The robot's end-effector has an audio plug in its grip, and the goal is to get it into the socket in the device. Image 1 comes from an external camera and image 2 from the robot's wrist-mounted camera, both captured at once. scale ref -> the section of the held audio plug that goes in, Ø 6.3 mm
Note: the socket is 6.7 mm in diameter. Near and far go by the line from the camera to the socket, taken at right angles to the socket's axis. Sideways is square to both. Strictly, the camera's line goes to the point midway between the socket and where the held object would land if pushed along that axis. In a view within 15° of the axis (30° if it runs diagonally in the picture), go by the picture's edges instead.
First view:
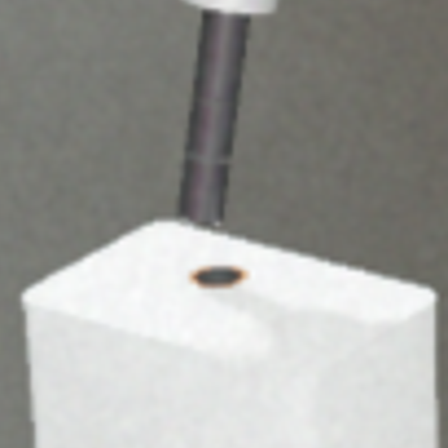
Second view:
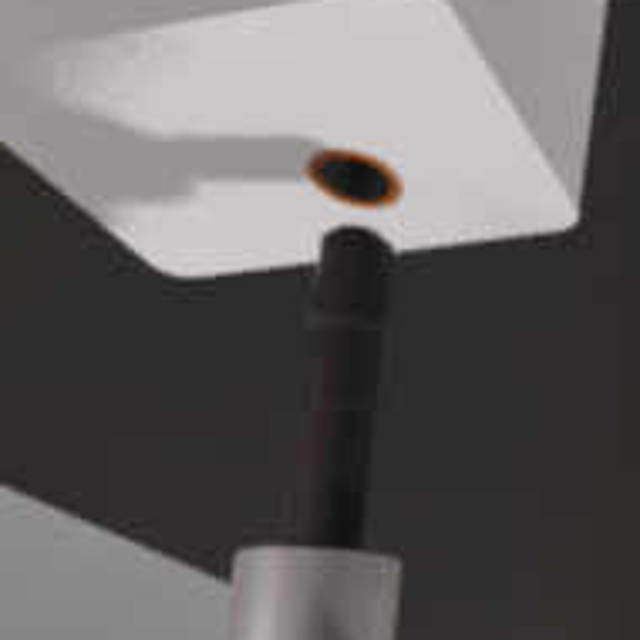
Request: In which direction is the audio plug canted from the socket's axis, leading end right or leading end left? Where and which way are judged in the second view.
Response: left
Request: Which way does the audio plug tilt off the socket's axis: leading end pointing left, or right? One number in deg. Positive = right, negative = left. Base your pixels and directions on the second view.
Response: -6
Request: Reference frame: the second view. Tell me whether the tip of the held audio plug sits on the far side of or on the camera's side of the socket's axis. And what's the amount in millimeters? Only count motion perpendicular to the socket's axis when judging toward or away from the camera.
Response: camera's side, 2 mm
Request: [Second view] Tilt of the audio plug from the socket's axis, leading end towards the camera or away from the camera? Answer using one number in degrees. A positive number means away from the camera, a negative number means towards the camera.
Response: -12
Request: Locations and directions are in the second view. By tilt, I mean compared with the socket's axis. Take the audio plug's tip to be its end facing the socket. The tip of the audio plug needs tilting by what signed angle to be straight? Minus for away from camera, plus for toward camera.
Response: -12°
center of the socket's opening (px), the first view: (218, 276)
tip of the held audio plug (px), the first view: (198, 223)
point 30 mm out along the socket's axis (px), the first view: (208, 64)
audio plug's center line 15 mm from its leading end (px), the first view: (213, 114)
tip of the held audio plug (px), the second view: (358, 234)
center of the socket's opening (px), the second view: (355, 179)
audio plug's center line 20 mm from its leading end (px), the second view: (333, 445)
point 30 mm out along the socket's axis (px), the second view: (285, 460)
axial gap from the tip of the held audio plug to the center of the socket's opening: 7 mm
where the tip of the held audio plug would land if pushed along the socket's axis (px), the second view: (373, 171)
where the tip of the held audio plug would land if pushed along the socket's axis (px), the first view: (201, 274)
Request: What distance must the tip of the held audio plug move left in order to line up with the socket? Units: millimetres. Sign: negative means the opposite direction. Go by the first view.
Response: -2
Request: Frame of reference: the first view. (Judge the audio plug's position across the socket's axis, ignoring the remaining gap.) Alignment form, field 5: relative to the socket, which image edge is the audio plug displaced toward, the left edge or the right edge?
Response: Left edge
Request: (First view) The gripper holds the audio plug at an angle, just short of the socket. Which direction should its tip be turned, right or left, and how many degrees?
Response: Right, 10 degrees
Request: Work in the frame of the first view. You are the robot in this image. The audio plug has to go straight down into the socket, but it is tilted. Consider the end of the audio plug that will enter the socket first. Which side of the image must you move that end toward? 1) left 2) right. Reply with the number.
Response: 2
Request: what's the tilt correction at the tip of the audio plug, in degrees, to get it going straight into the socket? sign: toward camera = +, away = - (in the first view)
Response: -9°
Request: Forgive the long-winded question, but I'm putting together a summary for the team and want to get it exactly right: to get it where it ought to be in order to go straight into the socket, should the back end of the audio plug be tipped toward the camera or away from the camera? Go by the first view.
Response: Toward
